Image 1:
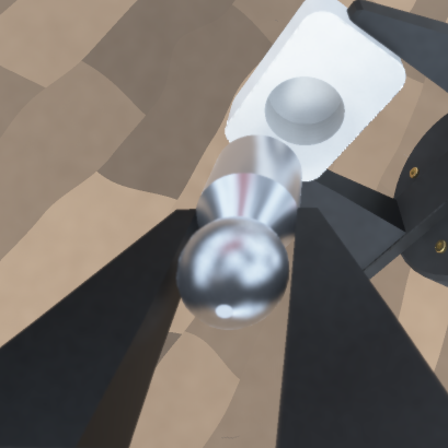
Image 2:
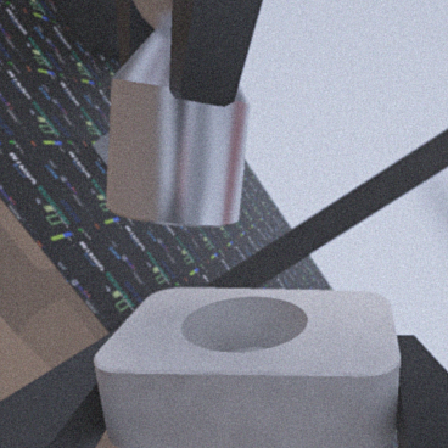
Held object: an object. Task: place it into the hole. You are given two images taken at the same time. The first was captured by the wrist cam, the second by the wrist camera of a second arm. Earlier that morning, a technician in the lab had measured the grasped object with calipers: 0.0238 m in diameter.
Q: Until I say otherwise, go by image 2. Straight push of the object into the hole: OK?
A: No. Swing the object's back end 10° left and 4° towards the camera, pivoting on its leading end. Move the object 11.6 mm right and 9.1 mm towards the camera. Then guide it straight in.
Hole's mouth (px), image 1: (304, 112)
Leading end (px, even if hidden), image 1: (259, 173)
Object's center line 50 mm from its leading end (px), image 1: (226, 304)
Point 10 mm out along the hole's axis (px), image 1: (304, 130)
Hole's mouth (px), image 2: (246, 321)
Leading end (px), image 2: (174, 214)
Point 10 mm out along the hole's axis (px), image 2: (243, 274)
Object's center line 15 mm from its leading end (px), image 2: (180, 134)
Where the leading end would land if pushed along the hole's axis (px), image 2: (185, 308)
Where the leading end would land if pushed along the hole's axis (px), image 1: (265, 134)

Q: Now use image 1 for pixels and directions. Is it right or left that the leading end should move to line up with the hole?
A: Right

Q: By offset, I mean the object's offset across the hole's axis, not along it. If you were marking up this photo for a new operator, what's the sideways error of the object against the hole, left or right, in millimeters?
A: Left, 11.6 mm
